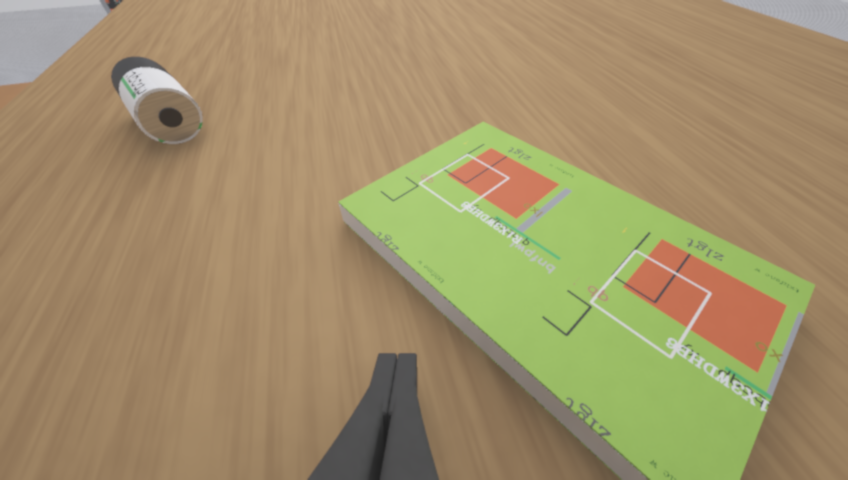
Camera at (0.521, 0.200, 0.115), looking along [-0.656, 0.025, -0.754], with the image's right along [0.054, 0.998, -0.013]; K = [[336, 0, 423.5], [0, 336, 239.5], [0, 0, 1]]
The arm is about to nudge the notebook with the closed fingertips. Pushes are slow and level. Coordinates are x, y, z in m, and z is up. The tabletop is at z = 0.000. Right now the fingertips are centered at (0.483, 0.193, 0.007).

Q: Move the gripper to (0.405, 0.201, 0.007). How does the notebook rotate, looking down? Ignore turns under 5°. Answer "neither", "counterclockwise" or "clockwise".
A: clockwise

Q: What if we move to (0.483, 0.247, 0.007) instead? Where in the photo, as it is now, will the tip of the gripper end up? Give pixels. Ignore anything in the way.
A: (568, 365)
